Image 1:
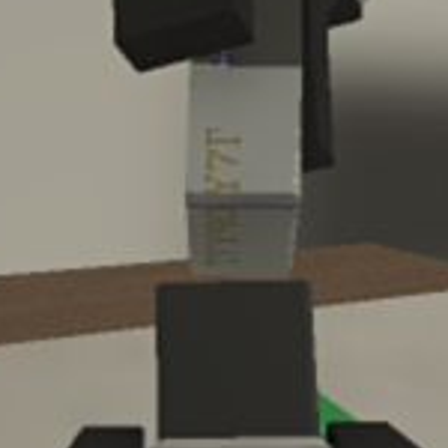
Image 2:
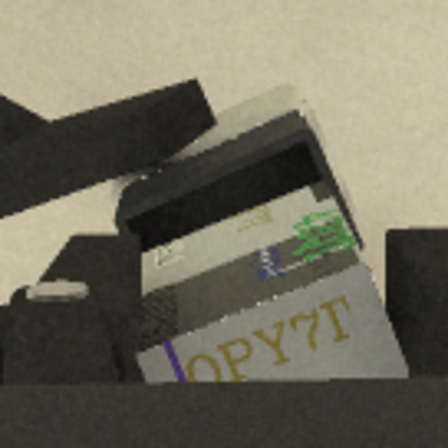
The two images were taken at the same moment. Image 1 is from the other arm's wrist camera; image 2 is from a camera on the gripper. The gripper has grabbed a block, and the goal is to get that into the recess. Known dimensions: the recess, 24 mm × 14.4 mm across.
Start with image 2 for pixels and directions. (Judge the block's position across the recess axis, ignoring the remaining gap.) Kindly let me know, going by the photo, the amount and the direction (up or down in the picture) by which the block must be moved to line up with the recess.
Up, 1.6 mm

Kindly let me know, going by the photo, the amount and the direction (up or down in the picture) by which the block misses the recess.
Down, 1.6 mm

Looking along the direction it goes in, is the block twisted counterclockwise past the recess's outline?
No.

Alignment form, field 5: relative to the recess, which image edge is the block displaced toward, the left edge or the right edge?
Right edge

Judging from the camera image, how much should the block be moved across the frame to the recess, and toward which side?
1.1 mm toward the left

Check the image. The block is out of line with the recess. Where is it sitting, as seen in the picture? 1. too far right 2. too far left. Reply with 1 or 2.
1

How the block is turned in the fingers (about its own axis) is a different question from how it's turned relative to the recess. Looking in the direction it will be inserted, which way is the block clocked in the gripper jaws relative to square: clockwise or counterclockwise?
Counterclockwise

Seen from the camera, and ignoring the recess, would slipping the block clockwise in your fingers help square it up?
Yes

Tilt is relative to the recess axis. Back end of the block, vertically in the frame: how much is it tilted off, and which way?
3°, down

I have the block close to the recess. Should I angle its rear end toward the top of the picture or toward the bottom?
Top
